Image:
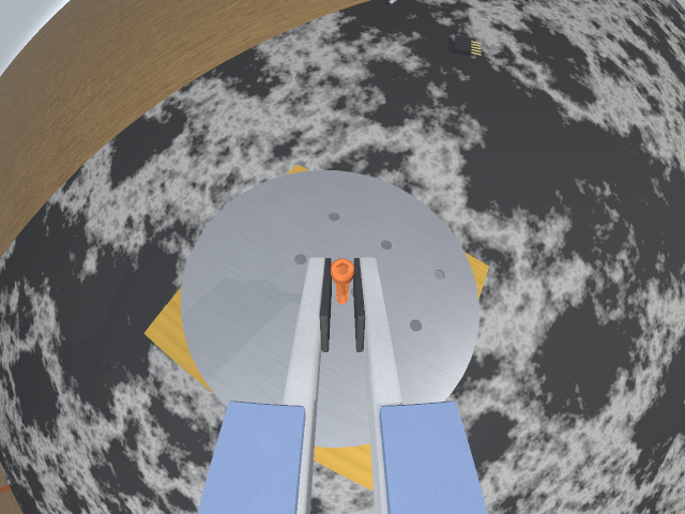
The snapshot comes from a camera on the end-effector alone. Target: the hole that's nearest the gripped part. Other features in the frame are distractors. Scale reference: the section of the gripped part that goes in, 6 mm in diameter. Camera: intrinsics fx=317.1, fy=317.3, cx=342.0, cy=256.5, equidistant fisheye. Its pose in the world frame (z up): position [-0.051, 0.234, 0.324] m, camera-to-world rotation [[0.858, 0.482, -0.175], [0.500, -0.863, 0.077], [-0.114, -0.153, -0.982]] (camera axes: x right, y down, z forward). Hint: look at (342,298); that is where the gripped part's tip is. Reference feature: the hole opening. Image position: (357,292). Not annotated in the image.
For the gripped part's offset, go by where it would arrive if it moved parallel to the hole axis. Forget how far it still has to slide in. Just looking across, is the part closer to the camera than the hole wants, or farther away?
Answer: closer
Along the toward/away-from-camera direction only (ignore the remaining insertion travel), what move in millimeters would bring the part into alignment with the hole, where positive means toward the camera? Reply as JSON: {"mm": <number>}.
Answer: {"mm": -11.2}
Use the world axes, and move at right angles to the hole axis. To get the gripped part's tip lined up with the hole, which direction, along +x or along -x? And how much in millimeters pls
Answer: +x, 3.5 mm
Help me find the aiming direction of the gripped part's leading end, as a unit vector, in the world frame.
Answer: [0.03, -0.27, -0.96]
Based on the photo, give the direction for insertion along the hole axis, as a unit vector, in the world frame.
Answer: [0.00, -0.42, -0.91]
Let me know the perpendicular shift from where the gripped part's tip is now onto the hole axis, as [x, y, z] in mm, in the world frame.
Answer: [3.5, 11.2, -5.2]
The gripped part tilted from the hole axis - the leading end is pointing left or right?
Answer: right
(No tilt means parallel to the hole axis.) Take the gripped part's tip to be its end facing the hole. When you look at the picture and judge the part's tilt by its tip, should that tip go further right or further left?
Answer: The tip should go further left.
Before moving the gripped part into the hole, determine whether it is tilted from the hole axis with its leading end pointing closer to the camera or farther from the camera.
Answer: farther
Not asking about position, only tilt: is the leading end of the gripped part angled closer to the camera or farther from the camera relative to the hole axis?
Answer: farther
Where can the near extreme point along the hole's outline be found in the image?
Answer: (355,297)
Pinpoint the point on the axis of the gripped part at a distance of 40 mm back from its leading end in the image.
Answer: (342,271)
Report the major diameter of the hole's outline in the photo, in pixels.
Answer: 13 px
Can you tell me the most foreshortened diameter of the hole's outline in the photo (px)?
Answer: 11 px
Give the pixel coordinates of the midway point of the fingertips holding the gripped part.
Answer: (342,273)
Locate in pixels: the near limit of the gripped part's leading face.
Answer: (340,304)
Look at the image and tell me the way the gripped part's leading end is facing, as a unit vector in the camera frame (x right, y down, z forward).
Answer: [0.00, 0.39, 0.92]
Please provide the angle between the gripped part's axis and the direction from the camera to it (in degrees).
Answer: 16°
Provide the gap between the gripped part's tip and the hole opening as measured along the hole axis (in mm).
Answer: 10.6 mm
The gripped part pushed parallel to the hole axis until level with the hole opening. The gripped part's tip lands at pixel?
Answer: (340,306)
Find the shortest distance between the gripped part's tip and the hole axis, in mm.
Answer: 12.9 mm
